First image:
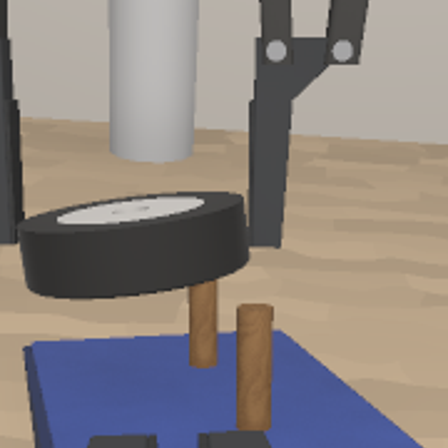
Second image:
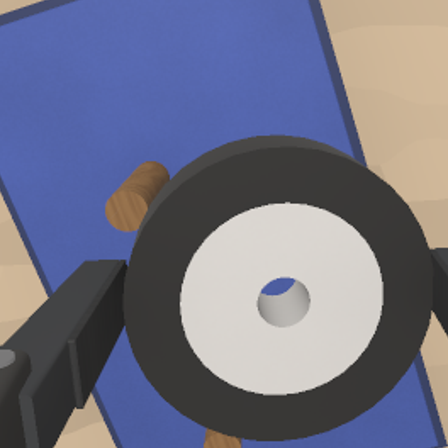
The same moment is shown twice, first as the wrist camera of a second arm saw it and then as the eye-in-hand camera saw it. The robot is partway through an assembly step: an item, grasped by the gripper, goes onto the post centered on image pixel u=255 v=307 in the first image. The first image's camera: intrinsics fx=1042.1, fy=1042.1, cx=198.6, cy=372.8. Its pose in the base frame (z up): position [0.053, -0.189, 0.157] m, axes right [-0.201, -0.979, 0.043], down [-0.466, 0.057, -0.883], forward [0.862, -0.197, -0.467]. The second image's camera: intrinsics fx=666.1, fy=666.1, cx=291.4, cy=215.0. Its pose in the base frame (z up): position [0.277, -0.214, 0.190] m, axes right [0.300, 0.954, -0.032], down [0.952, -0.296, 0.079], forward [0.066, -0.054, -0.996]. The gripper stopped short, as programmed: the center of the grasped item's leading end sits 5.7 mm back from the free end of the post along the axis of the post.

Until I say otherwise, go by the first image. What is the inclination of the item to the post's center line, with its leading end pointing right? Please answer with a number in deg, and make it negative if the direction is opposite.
6.5
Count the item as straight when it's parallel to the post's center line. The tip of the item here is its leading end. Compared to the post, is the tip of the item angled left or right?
Right.
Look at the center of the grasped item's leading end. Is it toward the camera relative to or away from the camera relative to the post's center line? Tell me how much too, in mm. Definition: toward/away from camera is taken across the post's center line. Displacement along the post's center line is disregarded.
14.8 mm away
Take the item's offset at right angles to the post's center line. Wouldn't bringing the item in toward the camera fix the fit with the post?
Yes
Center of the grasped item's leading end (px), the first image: [138, 272]
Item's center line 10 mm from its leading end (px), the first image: [133, 233]
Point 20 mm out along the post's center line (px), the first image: [256, 224]
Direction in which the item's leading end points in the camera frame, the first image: [0.11, 0.95, 0.29]
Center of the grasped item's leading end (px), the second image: [273, 273]
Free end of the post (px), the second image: [126, 211]
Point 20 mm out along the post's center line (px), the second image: [103, 241]
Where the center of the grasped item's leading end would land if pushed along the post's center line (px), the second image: [273, 263]
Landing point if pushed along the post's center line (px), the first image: [139, 294]
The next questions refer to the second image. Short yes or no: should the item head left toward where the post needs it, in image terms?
Yes
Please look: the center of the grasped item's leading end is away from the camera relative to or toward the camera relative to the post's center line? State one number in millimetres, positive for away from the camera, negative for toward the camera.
1.4
